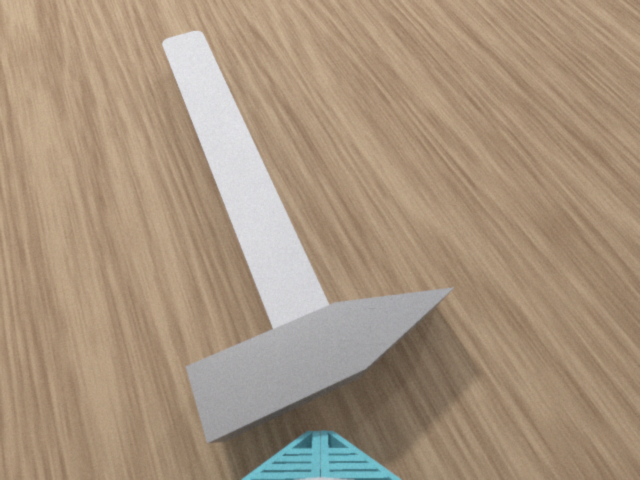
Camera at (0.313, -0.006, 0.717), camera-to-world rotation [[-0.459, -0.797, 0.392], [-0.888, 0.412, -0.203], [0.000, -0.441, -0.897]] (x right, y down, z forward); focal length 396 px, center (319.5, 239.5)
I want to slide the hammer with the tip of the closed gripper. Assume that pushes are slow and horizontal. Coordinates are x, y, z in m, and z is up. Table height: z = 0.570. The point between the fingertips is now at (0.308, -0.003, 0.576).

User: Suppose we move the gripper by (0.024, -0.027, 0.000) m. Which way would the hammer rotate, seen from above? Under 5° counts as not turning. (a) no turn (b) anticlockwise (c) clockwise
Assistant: b
